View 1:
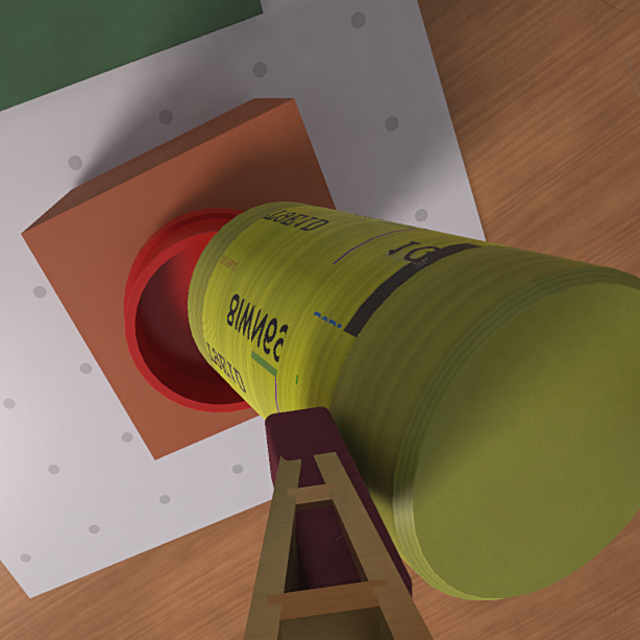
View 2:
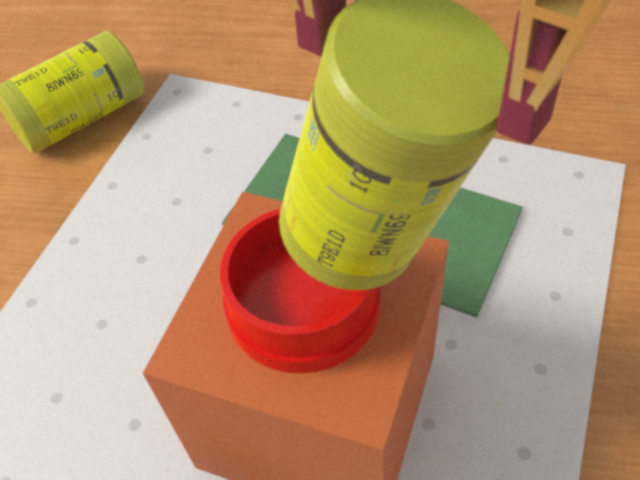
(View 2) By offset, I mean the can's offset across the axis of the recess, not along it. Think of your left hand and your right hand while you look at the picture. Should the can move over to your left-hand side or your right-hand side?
It should move over to the left-hand side.
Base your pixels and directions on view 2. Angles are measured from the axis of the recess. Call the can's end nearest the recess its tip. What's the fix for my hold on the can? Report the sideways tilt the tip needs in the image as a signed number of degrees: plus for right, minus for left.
13.1°
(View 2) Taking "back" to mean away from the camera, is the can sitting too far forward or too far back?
too far back
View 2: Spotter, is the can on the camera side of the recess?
No
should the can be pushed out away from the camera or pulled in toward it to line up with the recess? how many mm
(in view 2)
pulled in toward the camera, 0.7 mm
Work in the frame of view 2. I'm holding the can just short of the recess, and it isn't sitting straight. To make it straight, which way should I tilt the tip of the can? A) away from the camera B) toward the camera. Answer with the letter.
B
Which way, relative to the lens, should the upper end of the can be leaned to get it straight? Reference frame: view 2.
Away from the lens
